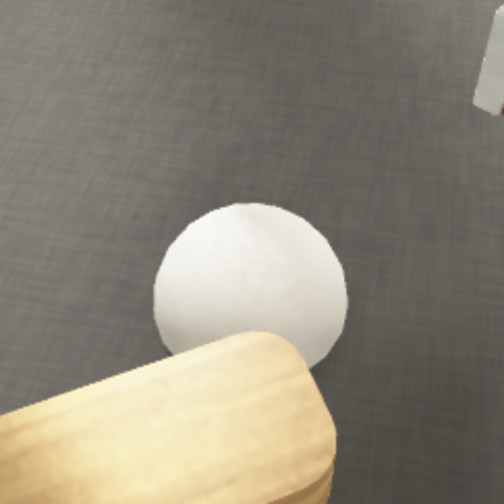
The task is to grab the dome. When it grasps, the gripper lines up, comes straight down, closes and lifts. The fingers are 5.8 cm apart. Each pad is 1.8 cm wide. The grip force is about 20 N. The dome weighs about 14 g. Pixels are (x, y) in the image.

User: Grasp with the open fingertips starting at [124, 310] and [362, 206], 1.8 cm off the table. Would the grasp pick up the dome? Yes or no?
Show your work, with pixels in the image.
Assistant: Way in: clear.
The fingers overlap it by 0.4 cm from their tips.
They meet a corner or a slope.
That's too steep for friction to hold.
Answer: No
